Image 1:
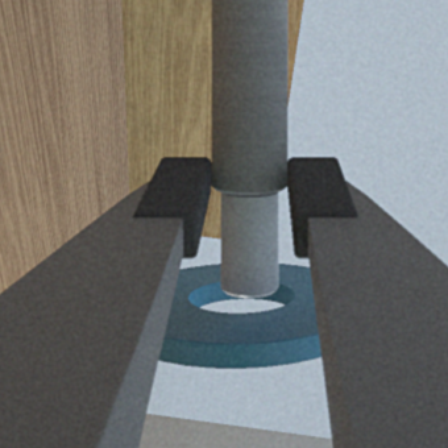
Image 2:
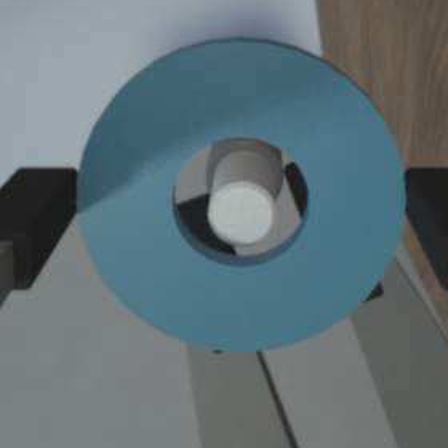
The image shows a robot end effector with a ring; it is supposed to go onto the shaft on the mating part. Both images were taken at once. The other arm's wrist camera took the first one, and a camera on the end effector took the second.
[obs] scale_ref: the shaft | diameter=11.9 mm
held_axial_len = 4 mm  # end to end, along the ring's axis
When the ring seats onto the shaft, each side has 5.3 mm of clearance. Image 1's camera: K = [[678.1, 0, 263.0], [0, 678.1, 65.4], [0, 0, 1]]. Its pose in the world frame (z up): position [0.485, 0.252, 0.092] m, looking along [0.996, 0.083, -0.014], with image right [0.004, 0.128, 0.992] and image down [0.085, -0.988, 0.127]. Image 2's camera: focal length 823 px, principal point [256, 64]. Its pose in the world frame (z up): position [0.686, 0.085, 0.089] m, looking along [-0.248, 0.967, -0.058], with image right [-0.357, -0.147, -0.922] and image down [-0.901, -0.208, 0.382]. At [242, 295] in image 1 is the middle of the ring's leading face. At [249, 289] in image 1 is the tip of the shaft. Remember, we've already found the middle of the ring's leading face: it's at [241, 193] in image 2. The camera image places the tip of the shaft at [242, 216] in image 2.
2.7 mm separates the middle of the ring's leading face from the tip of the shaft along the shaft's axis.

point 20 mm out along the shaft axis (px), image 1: [249, 387]
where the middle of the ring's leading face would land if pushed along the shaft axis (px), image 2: [241, 188]
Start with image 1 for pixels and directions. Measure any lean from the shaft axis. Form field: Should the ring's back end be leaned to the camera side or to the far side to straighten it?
The back end should be leaned 1.9° to the far side.
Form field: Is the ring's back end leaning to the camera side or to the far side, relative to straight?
The back end leans 1.9° to the camera side.
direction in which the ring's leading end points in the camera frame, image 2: [0.01, -0.21, 0.98]
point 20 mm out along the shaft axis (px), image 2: [239, 263]
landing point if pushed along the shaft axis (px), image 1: [242, 282]
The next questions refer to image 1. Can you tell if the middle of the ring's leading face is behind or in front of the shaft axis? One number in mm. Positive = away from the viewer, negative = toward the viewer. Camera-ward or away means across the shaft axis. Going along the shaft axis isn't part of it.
5
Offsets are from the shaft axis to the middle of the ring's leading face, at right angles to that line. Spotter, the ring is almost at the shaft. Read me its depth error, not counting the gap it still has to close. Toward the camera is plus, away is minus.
-5 mm
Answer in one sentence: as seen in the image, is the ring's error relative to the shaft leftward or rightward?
Its error is leftward.
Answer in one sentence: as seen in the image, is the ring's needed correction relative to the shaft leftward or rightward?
Its needed correction is rightward.
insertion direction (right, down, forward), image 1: [0.00, -1.00, 0.00]
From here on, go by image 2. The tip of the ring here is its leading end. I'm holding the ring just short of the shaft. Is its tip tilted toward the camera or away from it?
Toward the camera.
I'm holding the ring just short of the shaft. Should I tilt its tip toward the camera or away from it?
Away from the camera.
